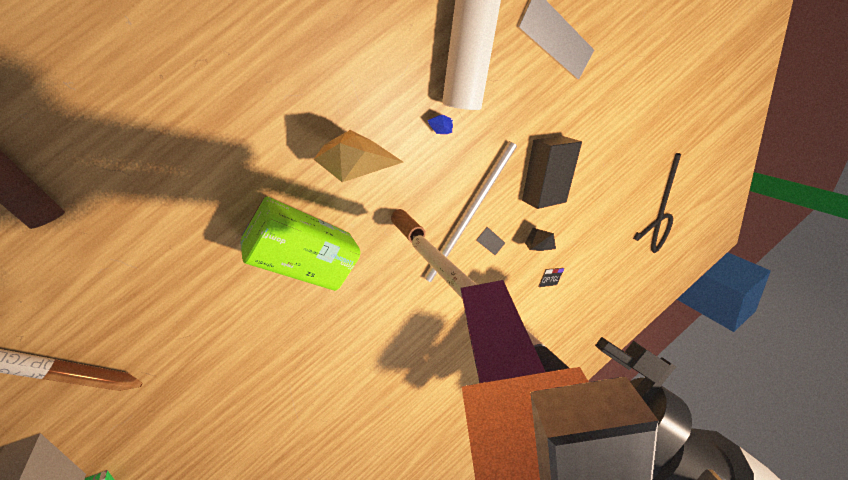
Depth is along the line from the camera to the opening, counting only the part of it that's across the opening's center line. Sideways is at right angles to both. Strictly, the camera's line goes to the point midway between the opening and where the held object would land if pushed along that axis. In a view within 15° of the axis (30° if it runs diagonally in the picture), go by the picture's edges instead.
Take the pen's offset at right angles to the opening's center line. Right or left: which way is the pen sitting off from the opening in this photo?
left
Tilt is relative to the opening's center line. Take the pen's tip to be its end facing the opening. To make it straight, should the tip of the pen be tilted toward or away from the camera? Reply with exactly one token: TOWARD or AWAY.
TOWARD
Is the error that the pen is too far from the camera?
No
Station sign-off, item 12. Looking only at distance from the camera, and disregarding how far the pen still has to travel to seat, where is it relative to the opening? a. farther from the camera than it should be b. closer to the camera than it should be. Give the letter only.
b
